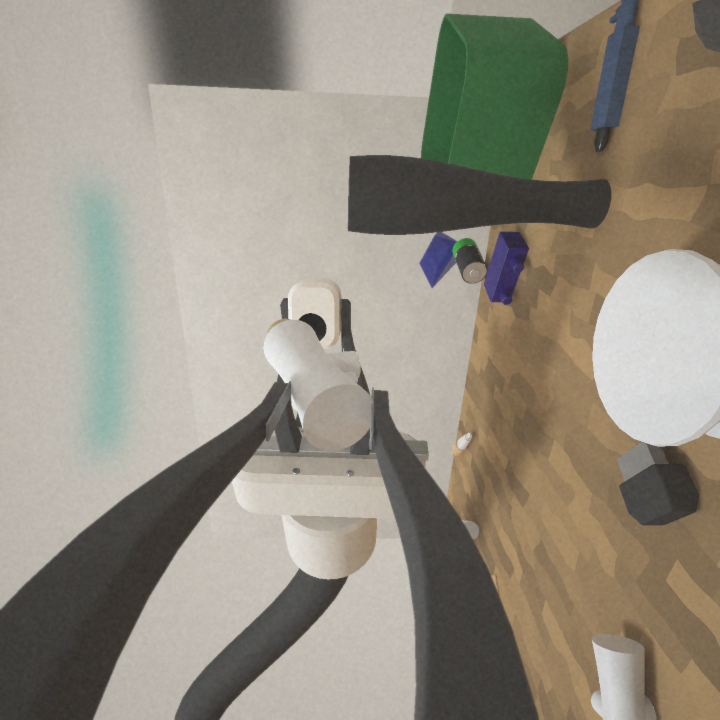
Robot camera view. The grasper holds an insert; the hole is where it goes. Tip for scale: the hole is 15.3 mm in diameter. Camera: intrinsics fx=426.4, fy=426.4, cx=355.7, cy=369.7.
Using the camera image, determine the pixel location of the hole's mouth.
(311, 328)
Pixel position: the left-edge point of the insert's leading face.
(267, 337)
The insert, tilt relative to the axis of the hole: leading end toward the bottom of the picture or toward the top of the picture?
Up
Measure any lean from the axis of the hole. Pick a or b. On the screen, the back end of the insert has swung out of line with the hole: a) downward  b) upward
a
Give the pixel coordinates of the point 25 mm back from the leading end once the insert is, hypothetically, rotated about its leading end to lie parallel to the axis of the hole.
(270, 352)
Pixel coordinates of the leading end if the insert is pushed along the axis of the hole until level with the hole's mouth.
(297, 318)
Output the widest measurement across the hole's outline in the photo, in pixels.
31
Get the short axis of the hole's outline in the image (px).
29
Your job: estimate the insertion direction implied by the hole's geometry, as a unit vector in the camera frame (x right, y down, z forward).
[0.04, -0.33, 0.94]
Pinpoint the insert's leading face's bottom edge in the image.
(284, 350)
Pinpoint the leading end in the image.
(284, 335)
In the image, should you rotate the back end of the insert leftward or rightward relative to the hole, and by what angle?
Leftward, 24.2°
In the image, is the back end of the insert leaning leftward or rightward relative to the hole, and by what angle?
Rightward, 24.2°
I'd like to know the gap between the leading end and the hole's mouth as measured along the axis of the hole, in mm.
32.4
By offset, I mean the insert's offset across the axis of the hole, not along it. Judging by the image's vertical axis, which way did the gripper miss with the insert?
Up
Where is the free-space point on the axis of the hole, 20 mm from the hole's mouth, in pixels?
(305, 338)
